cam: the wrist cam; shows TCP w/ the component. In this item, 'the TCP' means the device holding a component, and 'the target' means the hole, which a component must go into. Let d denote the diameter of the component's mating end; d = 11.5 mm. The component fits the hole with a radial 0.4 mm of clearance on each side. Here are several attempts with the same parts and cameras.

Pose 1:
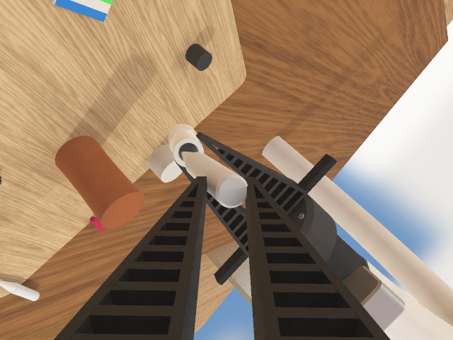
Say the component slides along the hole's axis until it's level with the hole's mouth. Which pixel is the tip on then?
(183, 152)

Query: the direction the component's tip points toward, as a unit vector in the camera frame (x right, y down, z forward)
[-0.30, -0.19, 0.93]

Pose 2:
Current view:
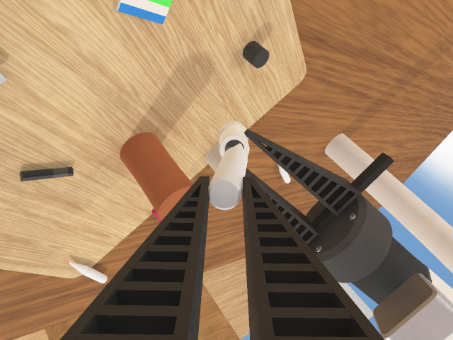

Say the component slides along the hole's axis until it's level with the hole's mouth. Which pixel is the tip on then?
(239, 143)

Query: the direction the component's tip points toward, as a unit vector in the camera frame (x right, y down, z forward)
[0.10, -0.25, 0.96]

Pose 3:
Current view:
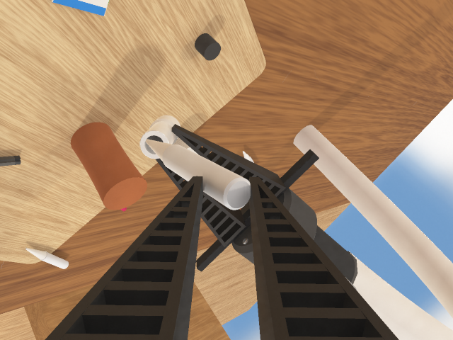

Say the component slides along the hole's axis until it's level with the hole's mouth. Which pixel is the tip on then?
(154, 133)

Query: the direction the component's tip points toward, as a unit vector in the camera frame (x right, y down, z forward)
[-0.53, -0.27, 0.80]

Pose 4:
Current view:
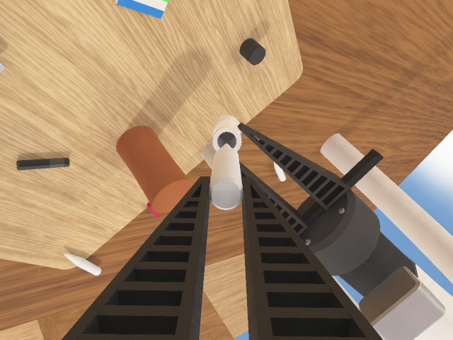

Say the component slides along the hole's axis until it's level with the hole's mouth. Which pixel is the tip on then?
(226, 141)

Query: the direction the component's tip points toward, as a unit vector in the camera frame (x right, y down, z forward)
[0.00, -0.25, 0.97]

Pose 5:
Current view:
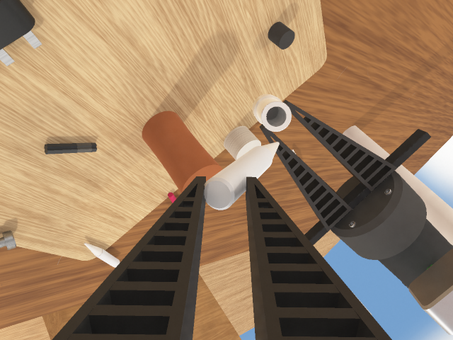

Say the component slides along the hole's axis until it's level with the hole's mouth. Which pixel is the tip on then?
(274, 140)

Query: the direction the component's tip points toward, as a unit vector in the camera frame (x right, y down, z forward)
[0.36, -0.26, 0.90]

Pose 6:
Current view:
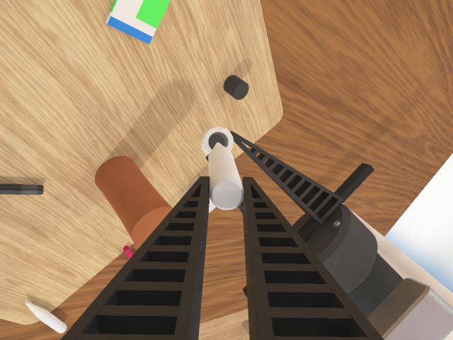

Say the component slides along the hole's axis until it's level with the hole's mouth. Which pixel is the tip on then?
(217, 144)

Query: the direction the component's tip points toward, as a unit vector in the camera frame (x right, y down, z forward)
[-0.06, -0.26, 0.96]

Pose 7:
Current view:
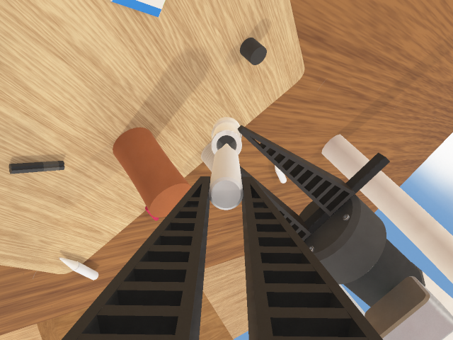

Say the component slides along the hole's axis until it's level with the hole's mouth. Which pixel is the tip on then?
(226, 145)

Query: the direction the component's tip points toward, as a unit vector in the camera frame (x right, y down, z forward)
[0.00, -0.25, 0.97]

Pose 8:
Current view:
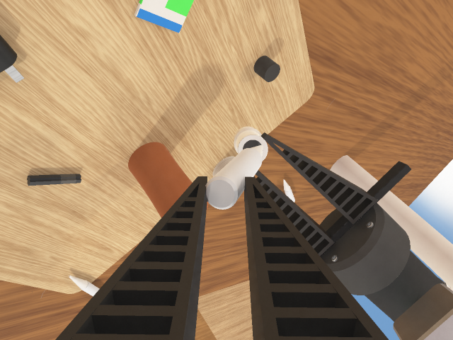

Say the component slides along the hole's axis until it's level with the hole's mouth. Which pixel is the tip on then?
(260, 146)

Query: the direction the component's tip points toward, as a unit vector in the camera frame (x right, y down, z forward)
[0.25, -0.24, 0.94]
